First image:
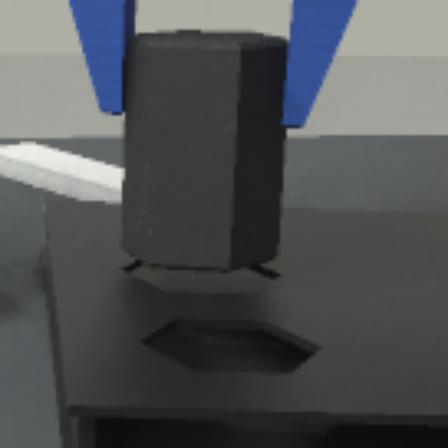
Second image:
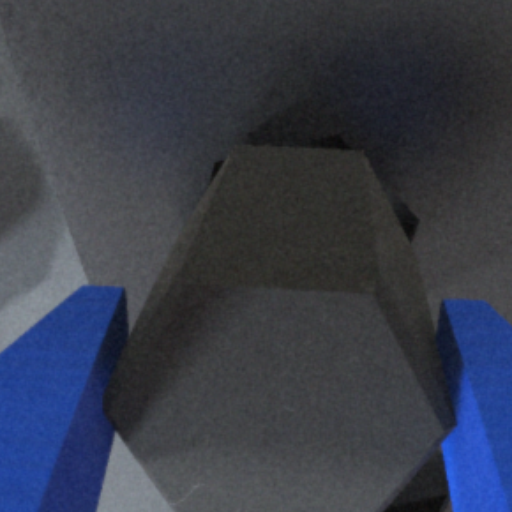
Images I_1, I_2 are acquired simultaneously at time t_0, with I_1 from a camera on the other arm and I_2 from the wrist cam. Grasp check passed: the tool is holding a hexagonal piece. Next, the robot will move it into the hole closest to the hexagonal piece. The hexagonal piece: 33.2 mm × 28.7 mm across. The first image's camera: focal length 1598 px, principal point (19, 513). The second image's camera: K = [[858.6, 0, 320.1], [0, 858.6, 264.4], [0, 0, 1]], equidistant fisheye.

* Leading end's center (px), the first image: (198, 257)
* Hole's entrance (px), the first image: (200, 271)
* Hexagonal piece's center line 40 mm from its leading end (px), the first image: (207, 59)
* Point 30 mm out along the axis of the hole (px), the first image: (213, 127)
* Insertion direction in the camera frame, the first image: [-0.04, 0.90, 0.42]
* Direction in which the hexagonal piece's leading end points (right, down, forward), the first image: [0.00, 0.93, 0.36]
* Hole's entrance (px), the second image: (301, 246)
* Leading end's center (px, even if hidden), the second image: (294, 247)
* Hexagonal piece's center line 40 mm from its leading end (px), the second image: (278, 398)
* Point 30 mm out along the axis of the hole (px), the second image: (304, 358)
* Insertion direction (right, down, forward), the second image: [-0.03, -0.43, 0.90]
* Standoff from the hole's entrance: 0.003 m
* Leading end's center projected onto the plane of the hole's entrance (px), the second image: (294, 239)
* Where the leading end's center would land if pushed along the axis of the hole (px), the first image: (197, 270)
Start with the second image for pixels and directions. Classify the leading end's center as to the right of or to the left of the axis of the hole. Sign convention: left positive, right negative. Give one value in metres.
0.001
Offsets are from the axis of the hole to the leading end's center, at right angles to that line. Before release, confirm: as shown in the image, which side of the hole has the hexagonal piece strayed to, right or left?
Left
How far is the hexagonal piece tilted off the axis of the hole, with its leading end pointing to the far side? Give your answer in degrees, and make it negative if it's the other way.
3
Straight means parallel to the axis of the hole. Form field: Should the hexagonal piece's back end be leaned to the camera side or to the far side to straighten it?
The back end should be leaned 3° to the far side.
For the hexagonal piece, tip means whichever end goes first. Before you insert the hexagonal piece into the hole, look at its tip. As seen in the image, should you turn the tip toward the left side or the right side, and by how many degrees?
The left side, 3 degrees
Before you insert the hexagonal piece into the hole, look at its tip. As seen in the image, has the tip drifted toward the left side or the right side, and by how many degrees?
The right side, 3 degrees
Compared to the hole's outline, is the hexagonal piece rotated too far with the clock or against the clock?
with
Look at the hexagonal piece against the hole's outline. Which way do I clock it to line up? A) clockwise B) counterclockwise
B
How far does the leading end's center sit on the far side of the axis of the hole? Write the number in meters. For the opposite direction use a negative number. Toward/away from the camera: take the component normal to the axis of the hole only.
-0.001
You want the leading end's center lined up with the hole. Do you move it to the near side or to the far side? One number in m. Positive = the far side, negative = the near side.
0.001
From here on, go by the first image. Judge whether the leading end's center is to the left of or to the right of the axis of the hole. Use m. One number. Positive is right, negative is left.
-0.001
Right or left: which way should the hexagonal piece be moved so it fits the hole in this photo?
right
